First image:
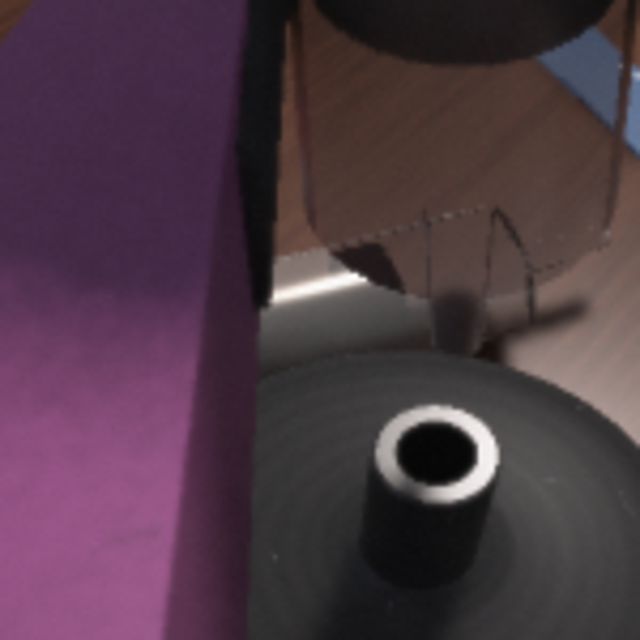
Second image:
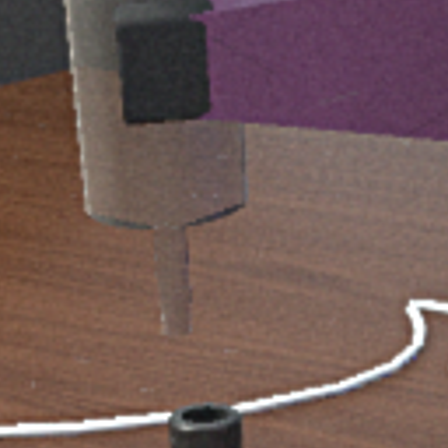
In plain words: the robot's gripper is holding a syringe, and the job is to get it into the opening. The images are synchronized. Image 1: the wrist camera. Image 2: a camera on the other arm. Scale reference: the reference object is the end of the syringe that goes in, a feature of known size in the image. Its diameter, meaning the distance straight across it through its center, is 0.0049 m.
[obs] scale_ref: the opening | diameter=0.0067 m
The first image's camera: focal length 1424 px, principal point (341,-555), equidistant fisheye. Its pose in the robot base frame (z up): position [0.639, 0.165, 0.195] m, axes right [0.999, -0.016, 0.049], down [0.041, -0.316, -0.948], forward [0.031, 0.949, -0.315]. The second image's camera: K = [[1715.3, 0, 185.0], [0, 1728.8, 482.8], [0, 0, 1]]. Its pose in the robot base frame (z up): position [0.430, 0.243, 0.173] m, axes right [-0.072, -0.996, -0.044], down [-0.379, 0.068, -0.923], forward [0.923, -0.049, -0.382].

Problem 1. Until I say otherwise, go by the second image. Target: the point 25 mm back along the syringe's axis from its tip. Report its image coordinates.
(163,151)

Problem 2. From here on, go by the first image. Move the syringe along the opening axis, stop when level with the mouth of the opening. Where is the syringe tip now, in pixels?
(441,421)

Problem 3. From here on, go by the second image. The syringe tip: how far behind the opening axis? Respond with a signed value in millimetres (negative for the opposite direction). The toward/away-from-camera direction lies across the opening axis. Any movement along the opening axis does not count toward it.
0.4

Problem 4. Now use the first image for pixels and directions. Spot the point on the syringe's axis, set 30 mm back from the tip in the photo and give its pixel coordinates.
(462,58)

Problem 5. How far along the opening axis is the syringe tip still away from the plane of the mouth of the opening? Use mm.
12.0 mm

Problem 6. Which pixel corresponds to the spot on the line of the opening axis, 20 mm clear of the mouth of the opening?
(463,313)

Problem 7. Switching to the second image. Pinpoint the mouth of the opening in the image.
(205,414)

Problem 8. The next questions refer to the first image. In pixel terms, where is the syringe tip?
(456,340)

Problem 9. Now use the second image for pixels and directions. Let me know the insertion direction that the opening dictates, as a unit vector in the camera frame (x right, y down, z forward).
[0.04, 0.92, 0.38]

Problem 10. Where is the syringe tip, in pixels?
(177,331)

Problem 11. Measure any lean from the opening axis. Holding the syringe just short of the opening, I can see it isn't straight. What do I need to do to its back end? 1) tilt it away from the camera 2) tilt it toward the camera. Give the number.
1

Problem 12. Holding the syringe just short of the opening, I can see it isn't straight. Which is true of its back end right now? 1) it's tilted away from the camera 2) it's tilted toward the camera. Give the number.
2

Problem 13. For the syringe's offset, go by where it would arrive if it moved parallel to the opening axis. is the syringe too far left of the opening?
yes

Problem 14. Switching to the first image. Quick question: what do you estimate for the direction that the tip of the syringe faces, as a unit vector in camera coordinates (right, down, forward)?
[0.03, 0.96, 0.28]

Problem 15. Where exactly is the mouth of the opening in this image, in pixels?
(436,453)

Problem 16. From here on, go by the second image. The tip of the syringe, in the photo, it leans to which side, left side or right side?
right

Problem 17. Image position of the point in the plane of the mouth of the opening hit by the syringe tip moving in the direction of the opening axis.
(181,415)

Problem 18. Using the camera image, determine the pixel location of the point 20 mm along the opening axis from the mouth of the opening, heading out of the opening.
(199,273)

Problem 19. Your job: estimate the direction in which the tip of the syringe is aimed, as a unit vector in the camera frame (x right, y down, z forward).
[0.07, 0.89, 0.46]
